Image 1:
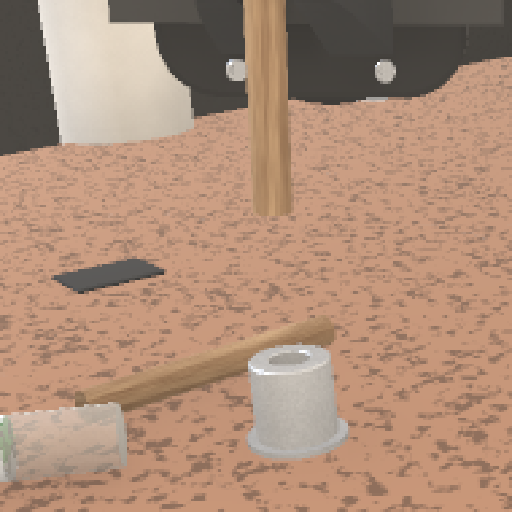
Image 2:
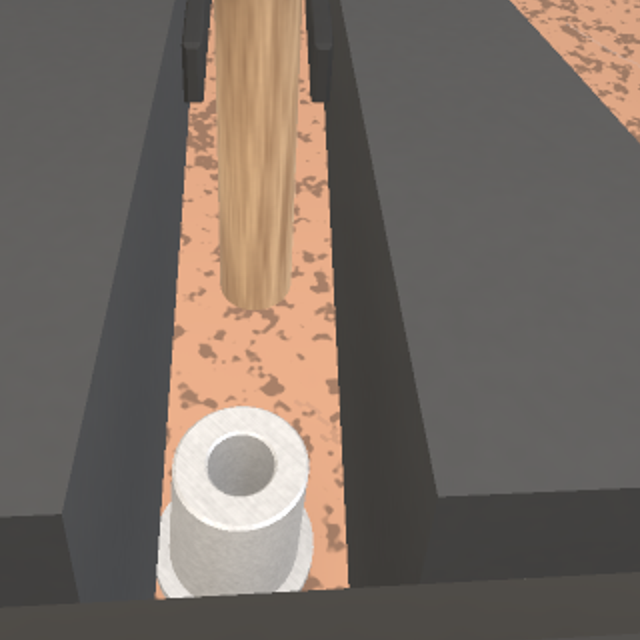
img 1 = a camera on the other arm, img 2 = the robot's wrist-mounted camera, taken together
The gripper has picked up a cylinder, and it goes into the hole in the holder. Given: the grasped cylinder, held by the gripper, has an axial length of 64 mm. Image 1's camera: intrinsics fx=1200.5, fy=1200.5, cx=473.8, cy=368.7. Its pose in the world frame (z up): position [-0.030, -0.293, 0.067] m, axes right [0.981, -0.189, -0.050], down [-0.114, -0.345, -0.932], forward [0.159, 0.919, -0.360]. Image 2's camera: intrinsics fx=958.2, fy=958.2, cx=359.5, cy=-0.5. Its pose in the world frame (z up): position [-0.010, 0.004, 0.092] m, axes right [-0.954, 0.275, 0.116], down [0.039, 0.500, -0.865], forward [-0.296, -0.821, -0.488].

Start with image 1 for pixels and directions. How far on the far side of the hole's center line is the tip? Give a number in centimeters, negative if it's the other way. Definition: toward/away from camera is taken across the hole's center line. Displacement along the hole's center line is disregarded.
-0.1

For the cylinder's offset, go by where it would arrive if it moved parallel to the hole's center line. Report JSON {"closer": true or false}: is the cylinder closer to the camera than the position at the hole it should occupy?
{"closer": true}

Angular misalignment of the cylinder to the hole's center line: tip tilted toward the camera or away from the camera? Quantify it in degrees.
3.8° toward

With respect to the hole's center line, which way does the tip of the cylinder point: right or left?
Left

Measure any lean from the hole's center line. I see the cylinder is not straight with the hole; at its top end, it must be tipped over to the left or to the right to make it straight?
It must be tipped to the left.
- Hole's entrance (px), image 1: (289, 357)
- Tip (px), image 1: (272, 212)
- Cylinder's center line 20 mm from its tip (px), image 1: (268, 103)
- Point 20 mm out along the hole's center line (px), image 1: (278, 260)
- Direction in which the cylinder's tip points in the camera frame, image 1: [-0.01, 0.96, 0.29]
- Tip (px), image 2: (255, 281)
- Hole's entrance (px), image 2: (241, 462)
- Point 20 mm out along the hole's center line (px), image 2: (251, 348)
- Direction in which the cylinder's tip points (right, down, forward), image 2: [-0.07, 0.83, 0.56]
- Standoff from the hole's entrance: 3.0 cm
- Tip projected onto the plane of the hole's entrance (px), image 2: (240, 457)
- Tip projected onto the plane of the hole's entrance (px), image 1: (289, 359)
